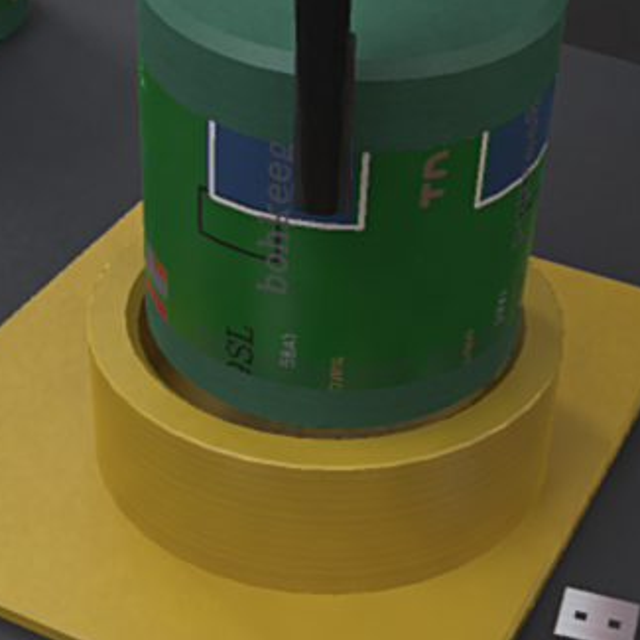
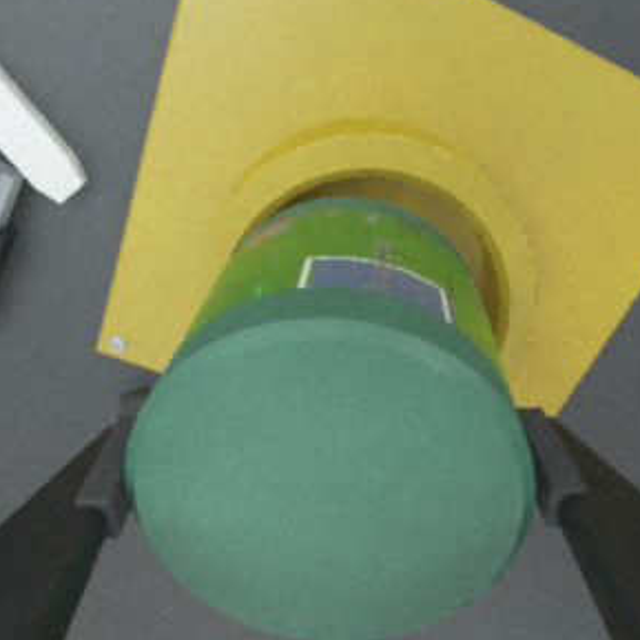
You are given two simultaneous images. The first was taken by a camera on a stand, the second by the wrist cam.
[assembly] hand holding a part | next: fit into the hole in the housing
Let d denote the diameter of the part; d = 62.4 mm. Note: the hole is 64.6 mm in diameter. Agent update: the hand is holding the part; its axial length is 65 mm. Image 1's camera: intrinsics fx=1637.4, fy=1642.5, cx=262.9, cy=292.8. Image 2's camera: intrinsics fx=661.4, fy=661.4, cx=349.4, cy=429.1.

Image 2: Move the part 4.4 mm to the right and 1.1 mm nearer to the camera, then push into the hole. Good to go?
No. Swing the part's rear end 3° to the right, pivoting on its leading end. Then make that move, and push it straight in.
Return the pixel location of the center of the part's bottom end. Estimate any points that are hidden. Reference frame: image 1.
(331, 309)
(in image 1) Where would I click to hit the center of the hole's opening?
(325, 309)
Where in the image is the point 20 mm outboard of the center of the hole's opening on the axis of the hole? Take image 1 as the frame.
(328, 210)
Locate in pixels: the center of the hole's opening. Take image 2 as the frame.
(365, 320)
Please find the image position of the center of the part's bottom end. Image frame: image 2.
(347, 331)
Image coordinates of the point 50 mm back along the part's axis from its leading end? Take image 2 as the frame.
(334, 455)
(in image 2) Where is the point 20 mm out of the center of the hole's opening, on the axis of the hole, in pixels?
(368, 358)
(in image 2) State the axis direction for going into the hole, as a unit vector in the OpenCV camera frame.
[-0.01, -0.53, 0.85]
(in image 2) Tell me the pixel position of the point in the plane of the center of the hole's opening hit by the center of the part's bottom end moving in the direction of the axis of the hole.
(347, 326)
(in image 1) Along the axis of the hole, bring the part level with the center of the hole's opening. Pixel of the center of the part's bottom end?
(331, 324)
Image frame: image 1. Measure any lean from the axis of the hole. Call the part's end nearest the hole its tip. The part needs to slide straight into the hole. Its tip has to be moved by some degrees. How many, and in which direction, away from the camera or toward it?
3 degrees, toward the camera.
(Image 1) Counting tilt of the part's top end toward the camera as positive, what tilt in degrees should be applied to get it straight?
-3°
